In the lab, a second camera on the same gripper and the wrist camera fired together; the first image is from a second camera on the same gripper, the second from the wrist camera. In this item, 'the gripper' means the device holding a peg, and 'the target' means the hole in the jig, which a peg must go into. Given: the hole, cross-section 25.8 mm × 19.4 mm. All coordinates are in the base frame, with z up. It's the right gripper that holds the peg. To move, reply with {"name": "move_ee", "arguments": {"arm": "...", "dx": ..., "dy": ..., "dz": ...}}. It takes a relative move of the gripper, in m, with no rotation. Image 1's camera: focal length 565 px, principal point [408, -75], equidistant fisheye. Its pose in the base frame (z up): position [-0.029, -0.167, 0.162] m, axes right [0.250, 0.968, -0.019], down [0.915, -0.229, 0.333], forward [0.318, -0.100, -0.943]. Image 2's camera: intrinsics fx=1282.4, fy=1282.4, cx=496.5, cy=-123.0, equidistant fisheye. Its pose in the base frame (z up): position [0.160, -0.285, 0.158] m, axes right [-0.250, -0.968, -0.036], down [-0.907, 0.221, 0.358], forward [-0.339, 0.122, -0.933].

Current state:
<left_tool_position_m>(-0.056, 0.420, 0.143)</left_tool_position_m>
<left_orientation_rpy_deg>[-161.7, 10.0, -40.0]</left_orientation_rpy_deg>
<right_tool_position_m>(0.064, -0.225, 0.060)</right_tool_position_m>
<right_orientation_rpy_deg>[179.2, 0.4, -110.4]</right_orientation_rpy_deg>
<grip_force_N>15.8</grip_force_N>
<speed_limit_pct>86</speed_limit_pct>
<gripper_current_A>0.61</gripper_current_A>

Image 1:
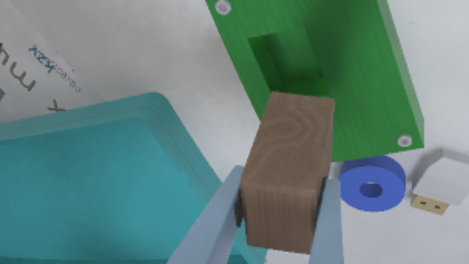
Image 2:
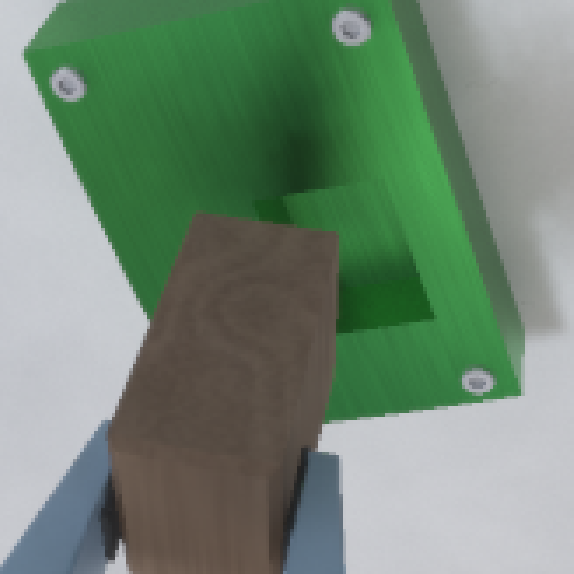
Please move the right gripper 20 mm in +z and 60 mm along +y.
{"name": "move_ee", "arguments": {"arm": "right", "dx": 0.000, "dy": 0.060, "dz": 0.020}}

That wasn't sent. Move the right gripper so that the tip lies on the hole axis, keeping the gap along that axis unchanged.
{"name": "move_ee", "arguments": {"arm": "right", "dx": -0.010, "dy": -0.004, "dz": 0.000}}
